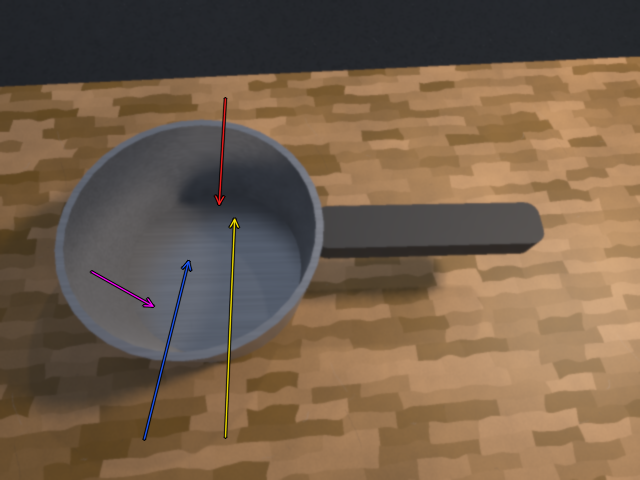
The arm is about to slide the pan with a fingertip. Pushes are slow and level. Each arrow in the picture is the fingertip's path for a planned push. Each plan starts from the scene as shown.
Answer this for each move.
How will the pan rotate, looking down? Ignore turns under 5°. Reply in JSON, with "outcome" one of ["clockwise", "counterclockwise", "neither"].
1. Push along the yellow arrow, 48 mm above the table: {"outcome": "counterclockwise"}
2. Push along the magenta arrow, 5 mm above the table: {"outcome": "counterclockwise"}
